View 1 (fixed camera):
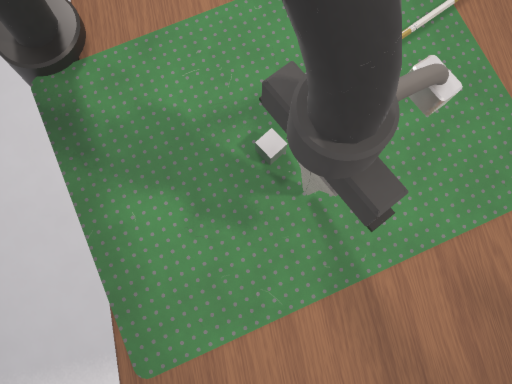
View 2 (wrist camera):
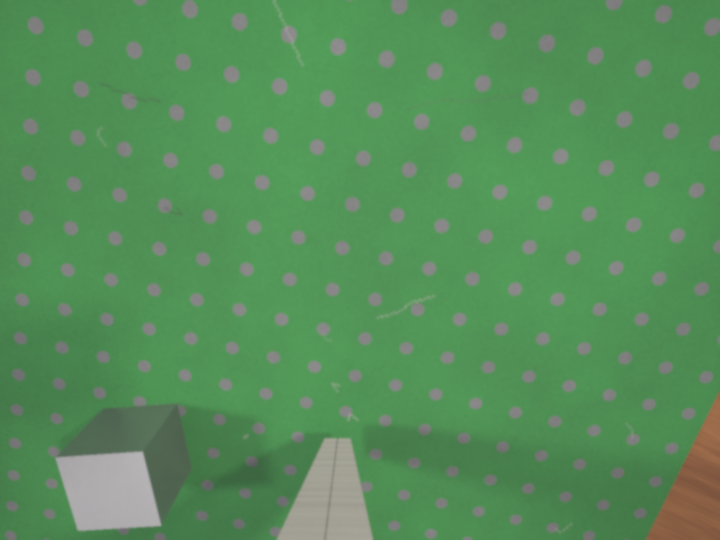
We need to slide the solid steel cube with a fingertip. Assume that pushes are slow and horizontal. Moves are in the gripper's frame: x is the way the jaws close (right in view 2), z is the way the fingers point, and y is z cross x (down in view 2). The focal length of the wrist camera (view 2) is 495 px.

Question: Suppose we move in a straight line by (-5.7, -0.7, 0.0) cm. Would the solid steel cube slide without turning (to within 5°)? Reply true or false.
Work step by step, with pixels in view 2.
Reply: The push goes from (338, 451) to (129, 426).
In view 2, it goes mostly left.
The center of mass is at (130, 463). Projected to the push's height, it's at (134, 457).
The push's line passes above the center of mass.
Pushing left, above the center of mass, turns it counterclockwise.
Answer: false

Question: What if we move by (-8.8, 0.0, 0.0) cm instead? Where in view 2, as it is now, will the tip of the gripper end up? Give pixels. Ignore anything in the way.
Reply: (21, 449)
